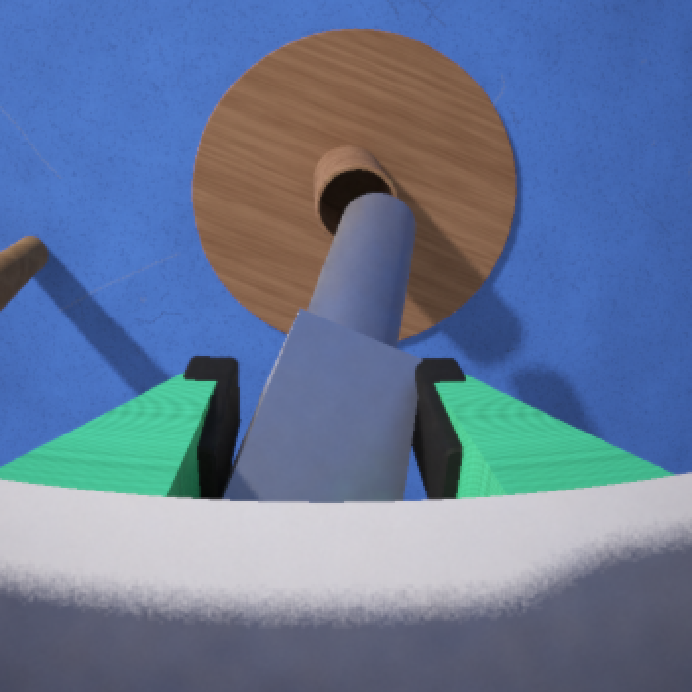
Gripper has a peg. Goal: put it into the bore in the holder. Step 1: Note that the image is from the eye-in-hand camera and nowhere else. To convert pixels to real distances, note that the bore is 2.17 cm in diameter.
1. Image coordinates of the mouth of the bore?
(357, 206)

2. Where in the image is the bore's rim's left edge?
(319, 206)

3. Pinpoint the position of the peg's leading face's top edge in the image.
(379, 195)

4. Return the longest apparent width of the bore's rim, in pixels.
76

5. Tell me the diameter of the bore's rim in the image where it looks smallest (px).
73

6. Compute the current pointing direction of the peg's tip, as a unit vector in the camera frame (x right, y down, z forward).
[0.22, -0.48, 0.85]

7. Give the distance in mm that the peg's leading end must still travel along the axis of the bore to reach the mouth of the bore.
Hard to tell when looking along the axis: about 4 to 23 mm. A side view would settle it.

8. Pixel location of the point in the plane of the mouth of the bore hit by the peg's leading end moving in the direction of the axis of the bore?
(375, 214)

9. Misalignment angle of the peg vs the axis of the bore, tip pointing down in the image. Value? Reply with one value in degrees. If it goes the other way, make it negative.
-13

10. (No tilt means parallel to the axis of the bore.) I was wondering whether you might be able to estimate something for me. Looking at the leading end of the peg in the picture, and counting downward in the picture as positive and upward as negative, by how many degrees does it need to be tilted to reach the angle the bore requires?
+13°

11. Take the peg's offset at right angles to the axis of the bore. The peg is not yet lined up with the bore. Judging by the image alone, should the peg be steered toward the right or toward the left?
Toward the left

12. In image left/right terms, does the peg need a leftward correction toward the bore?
Yes

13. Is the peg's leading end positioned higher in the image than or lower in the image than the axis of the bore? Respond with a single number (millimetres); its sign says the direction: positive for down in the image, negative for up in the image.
2.2

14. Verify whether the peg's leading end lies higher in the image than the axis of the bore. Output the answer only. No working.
no

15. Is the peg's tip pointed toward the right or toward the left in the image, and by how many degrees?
Toward the right, 13°

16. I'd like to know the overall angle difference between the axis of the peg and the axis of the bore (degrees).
19
